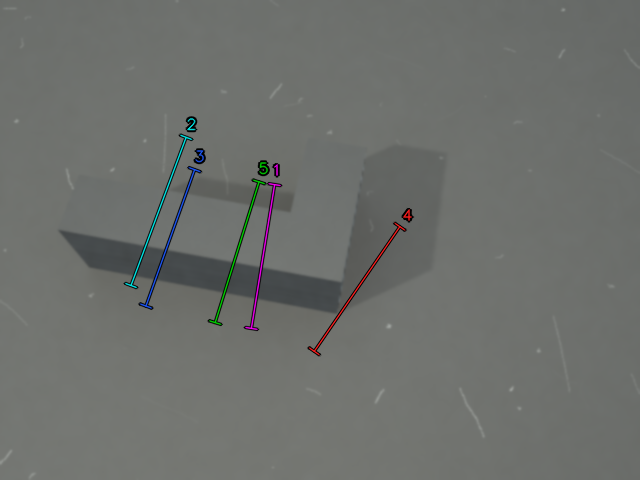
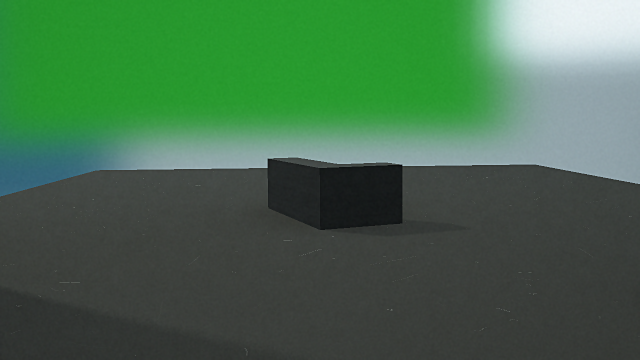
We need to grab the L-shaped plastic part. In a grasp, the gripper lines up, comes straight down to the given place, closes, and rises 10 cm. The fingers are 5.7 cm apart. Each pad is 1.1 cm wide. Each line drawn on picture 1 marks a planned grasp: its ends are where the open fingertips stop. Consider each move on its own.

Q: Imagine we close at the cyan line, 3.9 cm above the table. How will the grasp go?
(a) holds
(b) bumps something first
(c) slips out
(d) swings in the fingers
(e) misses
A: e

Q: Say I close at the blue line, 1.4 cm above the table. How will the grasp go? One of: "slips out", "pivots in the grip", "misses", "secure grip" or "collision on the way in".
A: secure grip

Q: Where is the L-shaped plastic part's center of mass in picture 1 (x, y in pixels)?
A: (241, 235)

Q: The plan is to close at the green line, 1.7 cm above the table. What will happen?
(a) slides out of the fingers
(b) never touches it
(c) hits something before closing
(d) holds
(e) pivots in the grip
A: d

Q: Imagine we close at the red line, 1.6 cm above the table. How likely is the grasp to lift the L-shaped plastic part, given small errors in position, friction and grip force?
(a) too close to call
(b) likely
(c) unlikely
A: c
